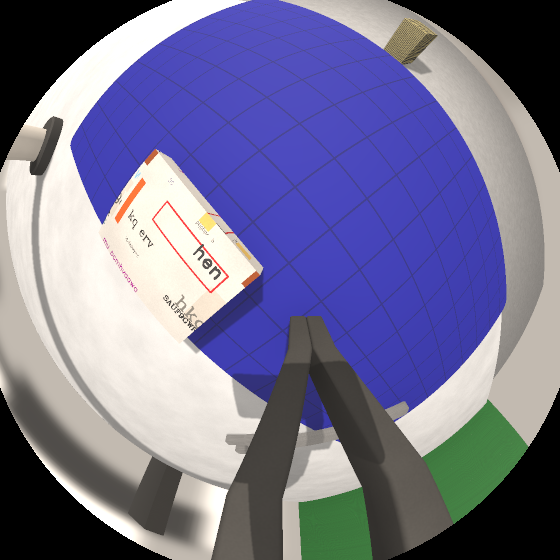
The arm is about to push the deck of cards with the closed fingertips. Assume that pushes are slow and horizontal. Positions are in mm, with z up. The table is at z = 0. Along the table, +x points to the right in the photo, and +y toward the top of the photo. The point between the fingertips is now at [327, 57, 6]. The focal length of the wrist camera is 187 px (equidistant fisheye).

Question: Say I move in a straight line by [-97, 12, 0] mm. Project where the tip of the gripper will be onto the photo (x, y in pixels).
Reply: [155, 307]

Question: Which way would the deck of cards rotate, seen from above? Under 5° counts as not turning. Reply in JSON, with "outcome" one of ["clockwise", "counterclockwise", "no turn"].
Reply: {"outcome": "clockwise"}
